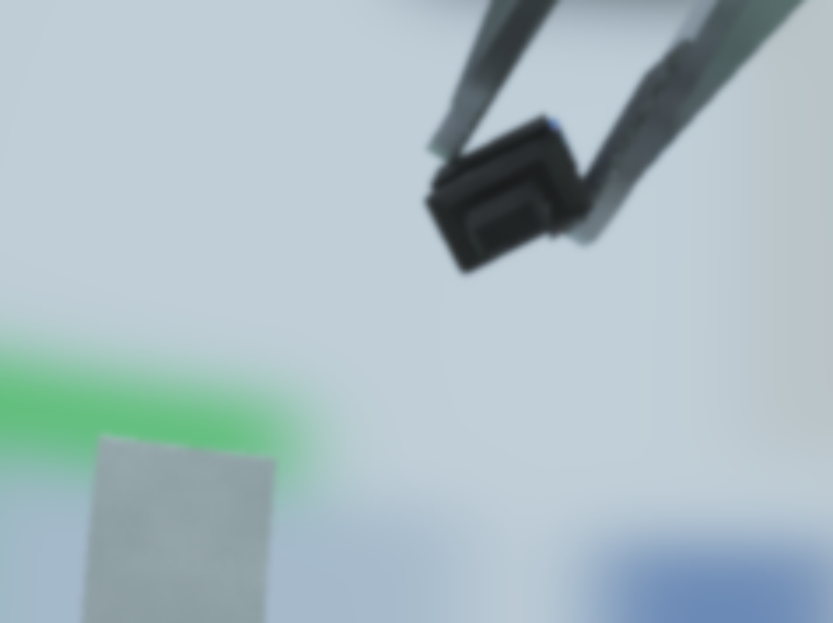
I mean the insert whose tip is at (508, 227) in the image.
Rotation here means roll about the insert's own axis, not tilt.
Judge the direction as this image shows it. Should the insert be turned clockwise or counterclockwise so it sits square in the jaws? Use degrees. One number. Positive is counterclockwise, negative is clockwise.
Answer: 31
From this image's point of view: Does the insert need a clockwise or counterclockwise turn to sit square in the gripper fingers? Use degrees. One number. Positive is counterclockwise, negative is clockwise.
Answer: 31
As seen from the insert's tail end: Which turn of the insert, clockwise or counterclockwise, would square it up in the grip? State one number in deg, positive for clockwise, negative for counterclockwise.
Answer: 31
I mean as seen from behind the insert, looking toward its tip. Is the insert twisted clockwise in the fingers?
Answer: No
